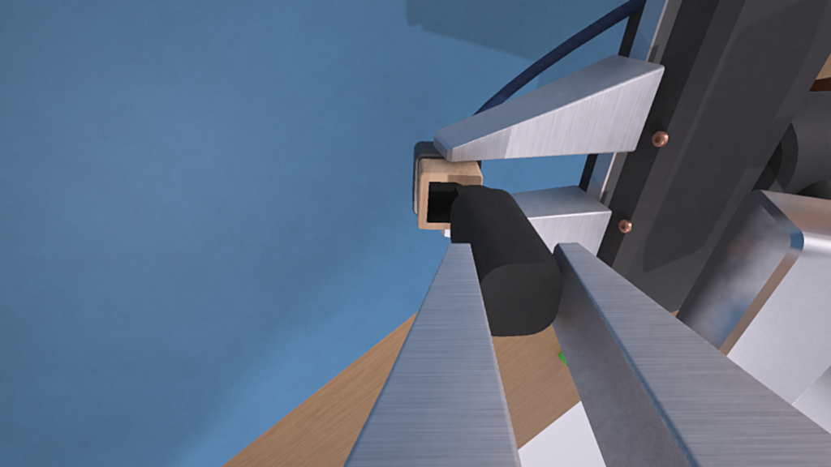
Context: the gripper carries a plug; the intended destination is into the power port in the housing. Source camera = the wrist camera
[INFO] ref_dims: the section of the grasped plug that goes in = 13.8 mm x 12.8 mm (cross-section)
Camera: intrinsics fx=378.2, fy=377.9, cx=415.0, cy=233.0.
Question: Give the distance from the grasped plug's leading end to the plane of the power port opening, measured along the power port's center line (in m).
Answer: 0.002

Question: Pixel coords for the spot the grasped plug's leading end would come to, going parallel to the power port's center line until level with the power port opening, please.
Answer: (473, 202)

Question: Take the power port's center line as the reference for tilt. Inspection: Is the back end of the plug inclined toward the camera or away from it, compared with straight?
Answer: The back end is inclined 2.9° toward the camera.

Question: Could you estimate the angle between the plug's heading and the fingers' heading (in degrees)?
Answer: 5.7

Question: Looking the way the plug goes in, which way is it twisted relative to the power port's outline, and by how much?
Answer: Counterclockwise, 2.4°

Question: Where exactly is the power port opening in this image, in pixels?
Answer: (449, 203)

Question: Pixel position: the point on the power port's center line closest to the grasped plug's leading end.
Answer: (449, 206)

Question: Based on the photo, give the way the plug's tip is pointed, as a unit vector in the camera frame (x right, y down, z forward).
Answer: [-0.06, -0.49, 0.87]

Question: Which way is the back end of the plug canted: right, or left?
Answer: It's canted right.

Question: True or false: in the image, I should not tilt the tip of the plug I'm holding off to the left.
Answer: True

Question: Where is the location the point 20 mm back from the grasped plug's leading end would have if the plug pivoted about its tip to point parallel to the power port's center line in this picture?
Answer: (486, 242)
